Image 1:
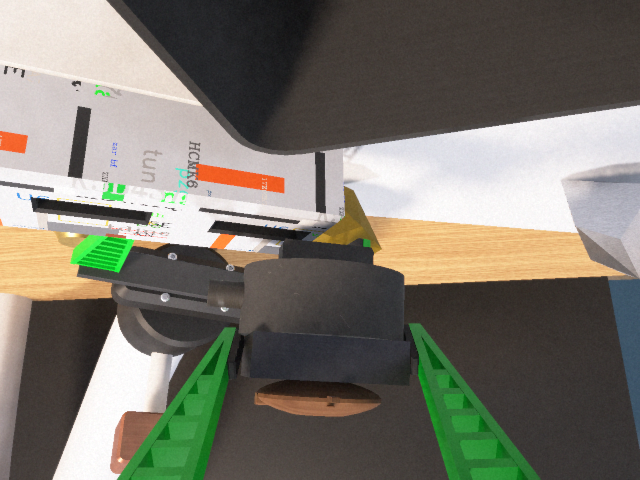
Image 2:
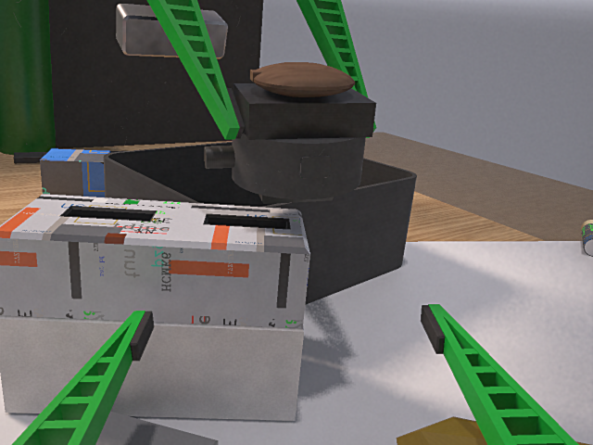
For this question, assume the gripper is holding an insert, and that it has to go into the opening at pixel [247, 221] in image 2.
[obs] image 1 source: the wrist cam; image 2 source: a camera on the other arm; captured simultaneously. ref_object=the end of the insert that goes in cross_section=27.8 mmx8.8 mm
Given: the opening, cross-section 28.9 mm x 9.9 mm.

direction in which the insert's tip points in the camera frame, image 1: [0.05, -0.97, 0.24]
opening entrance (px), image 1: [259, 232]
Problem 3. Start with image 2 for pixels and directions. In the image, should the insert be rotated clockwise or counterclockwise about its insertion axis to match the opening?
clockwise
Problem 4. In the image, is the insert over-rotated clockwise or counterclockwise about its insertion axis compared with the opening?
counterclockwise
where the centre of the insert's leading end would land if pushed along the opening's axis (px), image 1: [325, 227]
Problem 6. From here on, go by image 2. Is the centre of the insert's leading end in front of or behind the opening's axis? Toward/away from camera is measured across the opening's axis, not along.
behind
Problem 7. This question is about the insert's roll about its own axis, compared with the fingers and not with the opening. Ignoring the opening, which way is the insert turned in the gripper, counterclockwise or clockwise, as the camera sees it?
It's turned clockwise in the gripper.
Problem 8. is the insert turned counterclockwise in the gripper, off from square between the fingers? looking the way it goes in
no
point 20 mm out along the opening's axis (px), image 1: [258, 294]
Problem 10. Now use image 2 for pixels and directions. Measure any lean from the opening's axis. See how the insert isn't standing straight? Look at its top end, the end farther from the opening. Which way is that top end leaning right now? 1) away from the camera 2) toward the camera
2
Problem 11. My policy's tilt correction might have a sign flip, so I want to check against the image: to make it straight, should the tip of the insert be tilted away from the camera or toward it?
The tip should be tilted toward the camera.
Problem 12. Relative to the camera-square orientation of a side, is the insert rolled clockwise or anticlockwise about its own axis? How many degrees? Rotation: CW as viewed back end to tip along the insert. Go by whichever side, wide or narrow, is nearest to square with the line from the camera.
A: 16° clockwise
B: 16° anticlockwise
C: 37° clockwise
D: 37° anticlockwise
B
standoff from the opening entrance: 6.2 mm
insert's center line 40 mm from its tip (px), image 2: [301, 92]
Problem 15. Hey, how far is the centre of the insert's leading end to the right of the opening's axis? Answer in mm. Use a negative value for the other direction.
17.1
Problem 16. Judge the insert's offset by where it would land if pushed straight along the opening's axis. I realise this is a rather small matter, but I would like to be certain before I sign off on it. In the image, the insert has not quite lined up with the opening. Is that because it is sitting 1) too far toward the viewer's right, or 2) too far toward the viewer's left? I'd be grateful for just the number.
1
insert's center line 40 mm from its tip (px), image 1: [319, 380]
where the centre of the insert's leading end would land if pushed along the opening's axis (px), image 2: [294, 213]
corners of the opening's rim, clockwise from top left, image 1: [218, 221], [307, 232], [296, 241], [210, 231]
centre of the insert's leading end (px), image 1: [326, 246]
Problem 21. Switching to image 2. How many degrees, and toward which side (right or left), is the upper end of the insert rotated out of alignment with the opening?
2° to the left
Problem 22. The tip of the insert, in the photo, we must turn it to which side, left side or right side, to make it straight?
left
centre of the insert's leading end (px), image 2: [295, 198]
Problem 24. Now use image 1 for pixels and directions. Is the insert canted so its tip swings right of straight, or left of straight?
Right
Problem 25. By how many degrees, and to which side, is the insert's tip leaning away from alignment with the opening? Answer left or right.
4 degrees, right
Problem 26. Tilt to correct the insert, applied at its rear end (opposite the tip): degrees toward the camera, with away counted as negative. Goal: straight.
4°
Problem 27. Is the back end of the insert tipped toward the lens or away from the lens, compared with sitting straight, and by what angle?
Away from the lens, 4°
